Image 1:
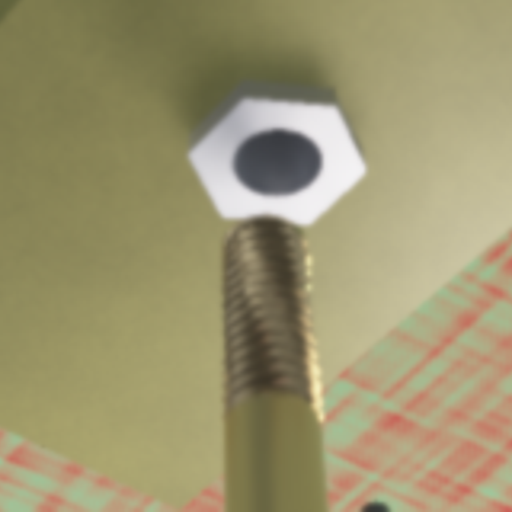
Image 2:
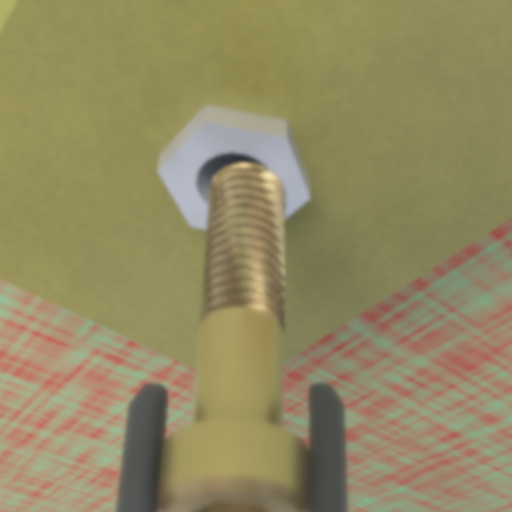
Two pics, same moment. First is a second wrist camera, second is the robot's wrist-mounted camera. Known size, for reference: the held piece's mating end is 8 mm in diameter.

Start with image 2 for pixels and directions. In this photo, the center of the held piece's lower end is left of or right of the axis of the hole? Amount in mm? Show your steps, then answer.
Tip at [247, 191], hole at [235, 185]
Gap along the axis ≈ 5.4 mm
Pushed straight in, it lands at [249, 154]
Its miss has a component of 12.1 px right
Scale that way ≈ 9.23 px/mm
Offset = 12.1 / 9.23 = 1.3 mm
Final answer: right, 1.3 mm
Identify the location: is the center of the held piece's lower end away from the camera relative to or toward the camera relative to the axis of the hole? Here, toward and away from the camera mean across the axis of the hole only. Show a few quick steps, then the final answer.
Image 2: tip at [247, 191], hole at [235, 185]
Image 1: tip at [264, 242], hole at [277, 163]
Let g be the gap along the axis, d the offset away from image 2's camera, and s the offset to the right in image 2
s ≈ 1.3 mm
In image 2 it looks 0.5 mm out along the axis: 0.68 g + 0.73 d - 0.01 s = 0.5
In image 1 it looks 6.8 mm out along the axis: 0.7 g - 0.71 d - 0.06 s = 6.8
Solving: g = 5.4 mm, d = -4.3 mm
Final answer: toward
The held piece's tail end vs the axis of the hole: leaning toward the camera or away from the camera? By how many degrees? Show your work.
Tip at [247, 191]
30 mm back along its center line: [236, 446]
If it were straight, that would be at [236, 446]
The difference has a component of 0.0 px away from the camera
At about 5.5 px/mm, that's 0.0 / 5.5 = 0.0 mm
Its tail end leans asin(0.0 / 30) = 0° that way
Final answer: 0 deg
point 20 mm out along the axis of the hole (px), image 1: [289, 348]
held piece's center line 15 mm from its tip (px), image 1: [271, 389]
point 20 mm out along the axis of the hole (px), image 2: [227, 330]
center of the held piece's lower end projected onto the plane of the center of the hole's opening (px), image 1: [262, 197]
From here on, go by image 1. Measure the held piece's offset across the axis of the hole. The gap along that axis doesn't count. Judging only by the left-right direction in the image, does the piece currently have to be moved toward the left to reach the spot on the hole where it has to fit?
No
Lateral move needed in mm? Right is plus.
1.6 mm
